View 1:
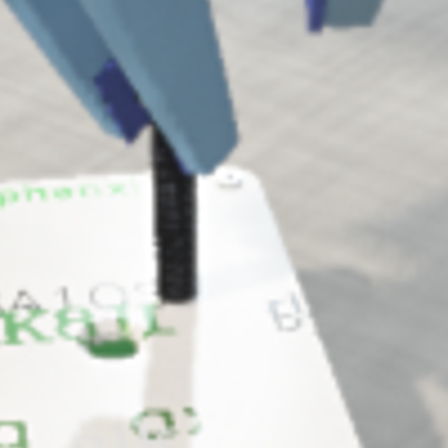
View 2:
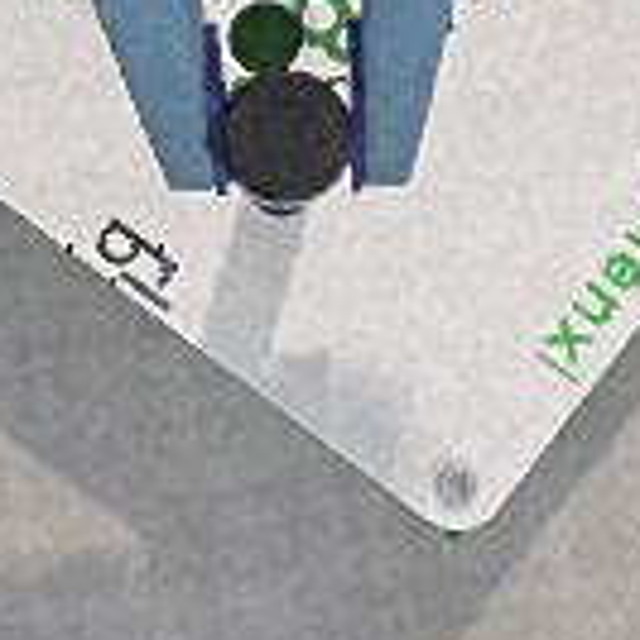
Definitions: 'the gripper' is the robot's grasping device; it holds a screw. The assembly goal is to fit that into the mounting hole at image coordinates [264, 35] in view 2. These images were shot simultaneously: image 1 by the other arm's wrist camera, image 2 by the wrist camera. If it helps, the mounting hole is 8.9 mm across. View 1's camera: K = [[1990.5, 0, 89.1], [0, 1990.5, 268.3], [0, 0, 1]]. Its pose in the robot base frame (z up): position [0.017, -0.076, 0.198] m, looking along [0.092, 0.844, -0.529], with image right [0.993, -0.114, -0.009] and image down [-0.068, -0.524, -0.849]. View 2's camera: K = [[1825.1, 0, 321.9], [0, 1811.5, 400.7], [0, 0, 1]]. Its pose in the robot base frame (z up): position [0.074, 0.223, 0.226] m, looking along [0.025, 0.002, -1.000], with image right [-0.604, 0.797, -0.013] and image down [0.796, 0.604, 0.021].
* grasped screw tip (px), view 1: [177, 293]
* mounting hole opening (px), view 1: [113, 339]
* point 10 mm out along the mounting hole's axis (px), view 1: [112, 287]
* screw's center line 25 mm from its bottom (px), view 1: [174, 162]
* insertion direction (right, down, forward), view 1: [0.01, 0.85, 0.53]
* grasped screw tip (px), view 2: [281, 183]
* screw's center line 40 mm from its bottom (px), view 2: [285, 140]
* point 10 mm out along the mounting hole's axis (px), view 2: [260, 18]
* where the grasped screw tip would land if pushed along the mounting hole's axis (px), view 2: [281, 183]
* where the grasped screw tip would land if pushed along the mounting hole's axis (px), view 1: [177, 295]
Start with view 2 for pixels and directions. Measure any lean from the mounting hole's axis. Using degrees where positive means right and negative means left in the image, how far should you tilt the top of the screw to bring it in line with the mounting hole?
-3°
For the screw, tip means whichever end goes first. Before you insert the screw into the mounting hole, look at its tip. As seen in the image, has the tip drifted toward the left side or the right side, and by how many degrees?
The left side, 3 degrees
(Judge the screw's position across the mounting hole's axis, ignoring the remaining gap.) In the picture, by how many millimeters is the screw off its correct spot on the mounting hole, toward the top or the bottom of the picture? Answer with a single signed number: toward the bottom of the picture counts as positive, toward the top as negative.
+17.2 mm
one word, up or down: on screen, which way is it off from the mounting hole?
down
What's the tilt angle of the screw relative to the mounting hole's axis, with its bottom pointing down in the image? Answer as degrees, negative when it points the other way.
0
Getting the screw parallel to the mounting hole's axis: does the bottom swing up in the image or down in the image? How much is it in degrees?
0°
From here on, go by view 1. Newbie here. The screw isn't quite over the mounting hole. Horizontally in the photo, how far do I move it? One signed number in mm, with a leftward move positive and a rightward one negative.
+10.7 mm
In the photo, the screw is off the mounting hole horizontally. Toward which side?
The right side
